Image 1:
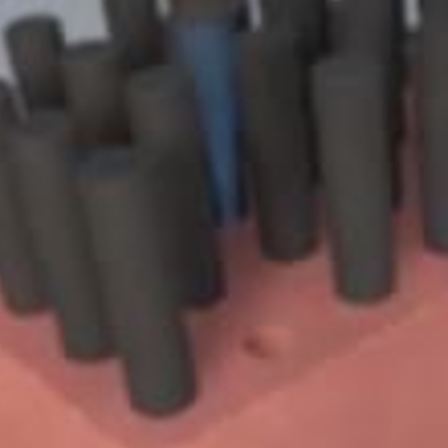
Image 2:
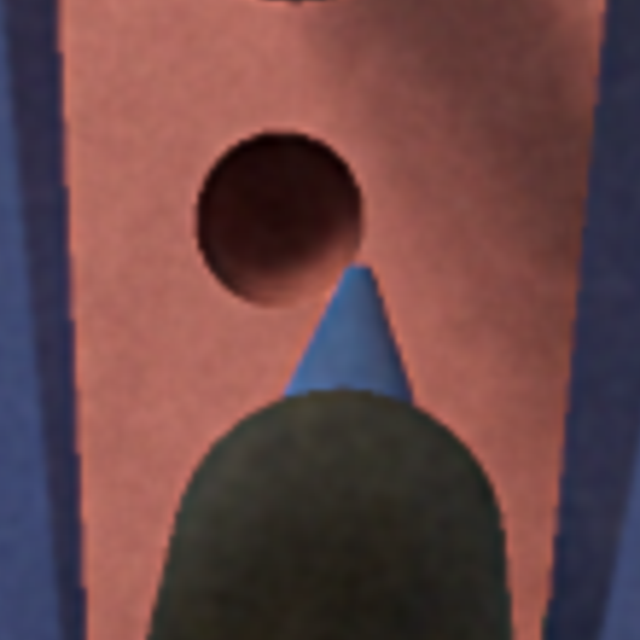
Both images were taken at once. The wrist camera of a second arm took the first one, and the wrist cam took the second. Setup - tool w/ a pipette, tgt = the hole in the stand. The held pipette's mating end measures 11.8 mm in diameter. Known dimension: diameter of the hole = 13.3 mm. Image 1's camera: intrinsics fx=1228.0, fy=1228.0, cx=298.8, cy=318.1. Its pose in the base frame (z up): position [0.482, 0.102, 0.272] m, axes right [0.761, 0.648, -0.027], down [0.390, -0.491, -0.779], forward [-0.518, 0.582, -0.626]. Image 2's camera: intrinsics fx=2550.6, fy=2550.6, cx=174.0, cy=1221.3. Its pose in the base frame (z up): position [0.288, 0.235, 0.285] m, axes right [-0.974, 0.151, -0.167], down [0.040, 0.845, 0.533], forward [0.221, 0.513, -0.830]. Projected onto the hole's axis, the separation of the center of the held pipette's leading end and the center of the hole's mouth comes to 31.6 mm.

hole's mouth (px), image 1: (270, 342)
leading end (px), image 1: (231, 229)
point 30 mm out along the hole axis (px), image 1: (255, 238)
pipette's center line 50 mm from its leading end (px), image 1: (208, 26)
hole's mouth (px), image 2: (279, 221)
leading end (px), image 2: (358, 281)
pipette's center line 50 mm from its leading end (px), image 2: (339, 529)
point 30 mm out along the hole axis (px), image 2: (276, 314)
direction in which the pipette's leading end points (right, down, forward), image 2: [0.08, -0.56, 0.83]
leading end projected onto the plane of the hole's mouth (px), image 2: (350, 186)
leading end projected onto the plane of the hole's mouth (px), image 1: (248, 339)
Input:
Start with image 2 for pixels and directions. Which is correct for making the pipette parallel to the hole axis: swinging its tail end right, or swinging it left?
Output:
right
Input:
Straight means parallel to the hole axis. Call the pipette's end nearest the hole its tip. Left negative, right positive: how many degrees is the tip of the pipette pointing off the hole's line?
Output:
2°
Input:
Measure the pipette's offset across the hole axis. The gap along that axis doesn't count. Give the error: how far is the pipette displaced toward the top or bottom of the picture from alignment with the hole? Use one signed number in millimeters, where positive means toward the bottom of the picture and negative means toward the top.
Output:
-2.6 mm
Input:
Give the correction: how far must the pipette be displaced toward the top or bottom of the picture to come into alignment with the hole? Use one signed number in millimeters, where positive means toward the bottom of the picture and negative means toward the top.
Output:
+2.6 mm
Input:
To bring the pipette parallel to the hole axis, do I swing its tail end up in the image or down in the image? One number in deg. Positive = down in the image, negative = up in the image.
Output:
-1
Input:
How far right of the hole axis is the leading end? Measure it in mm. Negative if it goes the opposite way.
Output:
5.5
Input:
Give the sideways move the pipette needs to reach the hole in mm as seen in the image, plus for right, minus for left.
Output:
-5.5 mm
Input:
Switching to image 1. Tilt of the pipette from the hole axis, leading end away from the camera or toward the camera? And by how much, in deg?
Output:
away, 1 deg
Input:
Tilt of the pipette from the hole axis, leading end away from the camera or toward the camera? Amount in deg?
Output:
away, 1 deg
